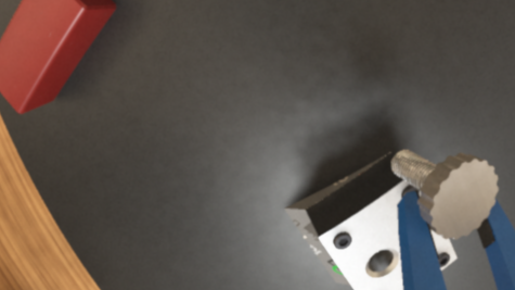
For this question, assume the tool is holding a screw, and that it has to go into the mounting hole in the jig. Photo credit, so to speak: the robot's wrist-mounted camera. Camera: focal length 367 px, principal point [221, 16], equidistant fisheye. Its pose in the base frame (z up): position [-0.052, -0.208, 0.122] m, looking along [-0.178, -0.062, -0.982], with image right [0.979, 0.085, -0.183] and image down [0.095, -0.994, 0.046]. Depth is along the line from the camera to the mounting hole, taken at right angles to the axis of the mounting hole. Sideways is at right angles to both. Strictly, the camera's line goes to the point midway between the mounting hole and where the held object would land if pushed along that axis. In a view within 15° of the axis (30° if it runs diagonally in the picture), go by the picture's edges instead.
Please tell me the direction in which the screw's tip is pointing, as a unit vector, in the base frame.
[-0.16, -0.15, -0.98]
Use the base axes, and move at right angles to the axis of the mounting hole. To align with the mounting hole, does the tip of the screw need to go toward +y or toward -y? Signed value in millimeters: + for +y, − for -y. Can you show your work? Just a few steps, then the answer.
Move to the right ≈ -26.3 mm, along [0.64, 0.74, -0.21]
Move further from the camera ≈ 27.4 mm, along [0.75, -0.66, -0.04]
y: -26.3 × 0.74 + 27.4 × -0.66 = -37.5 mm
So: -37.5
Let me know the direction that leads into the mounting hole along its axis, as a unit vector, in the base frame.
[-0.17, -0.13, -0.98]
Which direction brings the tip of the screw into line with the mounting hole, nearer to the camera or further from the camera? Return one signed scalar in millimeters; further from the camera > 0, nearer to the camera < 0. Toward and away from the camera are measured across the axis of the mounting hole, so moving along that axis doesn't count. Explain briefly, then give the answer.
Tip at [402, 162], mounting hole at [382, 263]
Gap along the axis ≈ 3.0 mm
Pushed straight in, it lands at [398, 159]
Its miss has a component of 63.9 px nearer to the camera
Scale that way ≈ 2.33 px/mm
Offset = 63.9 / 2.33 = 27.4 mm
So: +27.4
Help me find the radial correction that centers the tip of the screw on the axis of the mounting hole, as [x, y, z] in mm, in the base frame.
[3.8, -37.6, 4.2]
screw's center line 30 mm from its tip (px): [458, 196]
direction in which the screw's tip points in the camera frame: [0.01, 0.09, 1.00]
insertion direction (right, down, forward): [0.00, 0.07, 1.00]
